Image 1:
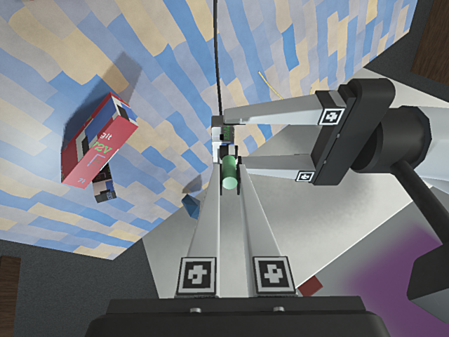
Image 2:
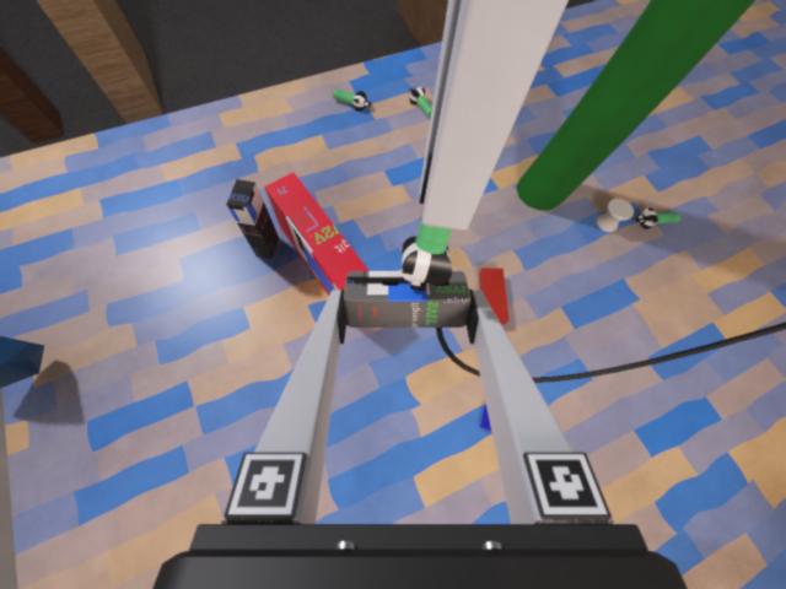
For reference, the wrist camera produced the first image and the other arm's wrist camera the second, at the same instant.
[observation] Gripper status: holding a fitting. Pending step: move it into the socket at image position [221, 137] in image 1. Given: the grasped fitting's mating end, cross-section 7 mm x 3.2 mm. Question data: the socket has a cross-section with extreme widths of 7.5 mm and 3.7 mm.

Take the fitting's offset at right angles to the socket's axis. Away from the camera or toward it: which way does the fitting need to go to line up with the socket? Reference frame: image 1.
toward
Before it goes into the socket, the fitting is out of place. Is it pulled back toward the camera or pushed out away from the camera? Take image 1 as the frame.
Pushed out
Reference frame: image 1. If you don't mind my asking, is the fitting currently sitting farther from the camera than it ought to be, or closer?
farther
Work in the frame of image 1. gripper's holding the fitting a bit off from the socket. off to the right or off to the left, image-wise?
to the right
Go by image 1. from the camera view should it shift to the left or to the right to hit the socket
to the left
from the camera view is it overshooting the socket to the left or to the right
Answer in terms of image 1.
to the right
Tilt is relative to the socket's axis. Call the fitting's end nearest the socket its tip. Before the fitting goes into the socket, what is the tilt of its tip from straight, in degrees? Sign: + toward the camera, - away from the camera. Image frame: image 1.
-11°
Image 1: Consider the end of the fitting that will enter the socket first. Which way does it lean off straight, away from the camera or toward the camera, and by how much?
Away from the camera, 11°
